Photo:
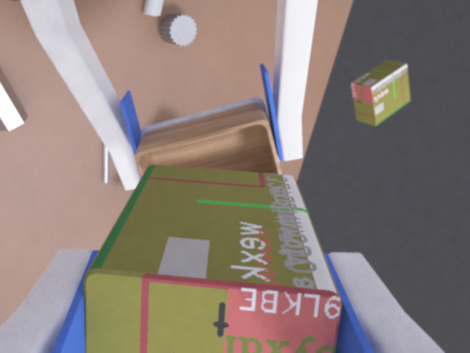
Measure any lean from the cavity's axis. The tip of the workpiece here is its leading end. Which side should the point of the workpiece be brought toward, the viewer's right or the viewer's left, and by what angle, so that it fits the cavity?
The viewer's left, 3.3°

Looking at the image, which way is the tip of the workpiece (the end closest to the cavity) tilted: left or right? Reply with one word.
right

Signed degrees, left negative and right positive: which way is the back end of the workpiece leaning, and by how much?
-3.3°

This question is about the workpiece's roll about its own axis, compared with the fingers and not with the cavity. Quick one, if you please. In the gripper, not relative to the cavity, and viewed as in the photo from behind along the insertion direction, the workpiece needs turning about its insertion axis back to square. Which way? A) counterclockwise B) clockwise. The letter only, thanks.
A

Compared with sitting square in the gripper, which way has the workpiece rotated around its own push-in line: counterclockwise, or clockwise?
It has rotated clockwise, by 2.2 degrees.

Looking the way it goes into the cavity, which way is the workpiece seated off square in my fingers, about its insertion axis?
Clockwise

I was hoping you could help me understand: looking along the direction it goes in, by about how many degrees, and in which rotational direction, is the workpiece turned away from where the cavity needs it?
18.7° clockwise

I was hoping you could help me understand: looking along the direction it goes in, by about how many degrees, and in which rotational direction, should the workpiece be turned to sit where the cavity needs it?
18.7° counterclockwise

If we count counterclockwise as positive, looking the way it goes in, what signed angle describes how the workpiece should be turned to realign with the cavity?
18.7°

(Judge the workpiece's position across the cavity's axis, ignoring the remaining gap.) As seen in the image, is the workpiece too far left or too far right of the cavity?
Too far right

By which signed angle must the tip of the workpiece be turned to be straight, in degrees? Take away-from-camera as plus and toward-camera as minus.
-5.5°

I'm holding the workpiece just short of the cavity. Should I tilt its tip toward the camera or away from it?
Toward the camera.
